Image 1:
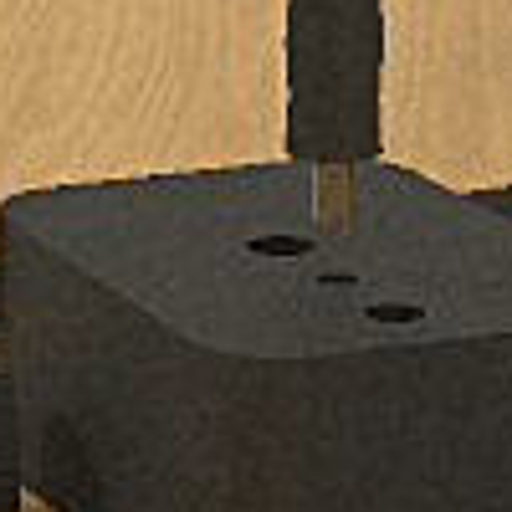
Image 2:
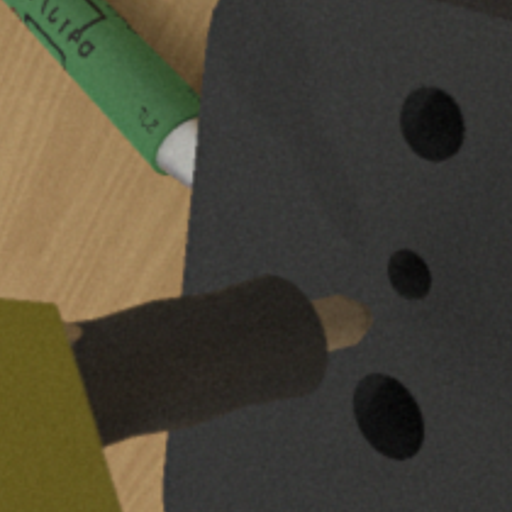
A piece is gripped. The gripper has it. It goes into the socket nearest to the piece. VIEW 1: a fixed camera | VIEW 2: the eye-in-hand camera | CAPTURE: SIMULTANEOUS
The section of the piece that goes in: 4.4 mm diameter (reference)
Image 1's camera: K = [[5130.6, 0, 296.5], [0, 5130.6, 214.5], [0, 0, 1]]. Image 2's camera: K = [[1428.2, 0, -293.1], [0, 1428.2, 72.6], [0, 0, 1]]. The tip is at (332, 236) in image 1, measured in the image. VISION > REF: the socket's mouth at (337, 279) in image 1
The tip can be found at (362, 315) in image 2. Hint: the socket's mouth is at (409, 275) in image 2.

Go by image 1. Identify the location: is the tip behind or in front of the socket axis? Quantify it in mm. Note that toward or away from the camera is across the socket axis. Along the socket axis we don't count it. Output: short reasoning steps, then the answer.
Image 1: tip at (332, 236), socket at (337, 279)
Image 2: tip at (362, 315), socket at (409, 275)
Let g be the gap along the axis, d the offset away from image 1's camera, and s the offset to the right in image 1
s ≈ -0.6 mm
In image 1 it looks 4.5 mm out along the axis: 0.96 g + 0.28 d = 4.5
In image 2 it looks 2.4 mm across the axis (down is positive): 0.51 d - 0.86 s = 2.4
Solving: g = 3.6 mm, d = 3.7 mm
Answer: Behind, 3.7 mm
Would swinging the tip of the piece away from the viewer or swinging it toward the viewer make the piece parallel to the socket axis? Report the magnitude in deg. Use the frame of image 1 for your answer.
0°
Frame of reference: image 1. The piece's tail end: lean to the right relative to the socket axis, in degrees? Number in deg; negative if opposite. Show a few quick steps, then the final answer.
Tip at (332, 236)
20 mm back along its center line: (334, 55)
If it were straight, that would be at (334, 55)
The difference has a component of 0.0 px to the right
At about 9.44 px/mm, that's 0.0 / 9.44 = 0.0 mm
Its tail end leans asin(0.0 / 20) = 0° that way
Answer: 0
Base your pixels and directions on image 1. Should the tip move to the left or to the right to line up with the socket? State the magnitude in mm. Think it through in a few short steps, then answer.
Tip at (332, 236), socket at (337, 279)
Gap along the axis ≈ 3.6 mm
Pushed straight in, it lands at (332, 269)
Its miss has a component of 5.3 px to the left
Scale that way ≈ 9.36 px/mm
Offset = 5.3 / 9.36 = 0.6 mm
Answer: Right, 0.6 mm
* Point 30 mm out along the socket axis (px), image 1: (340, 4)
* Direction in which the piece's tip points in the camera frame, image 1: [-0.01, 0.96, 0.27]
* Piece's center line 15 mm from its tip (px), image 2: (229, 348)
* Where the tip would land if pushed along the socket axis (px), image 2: (392, 307)
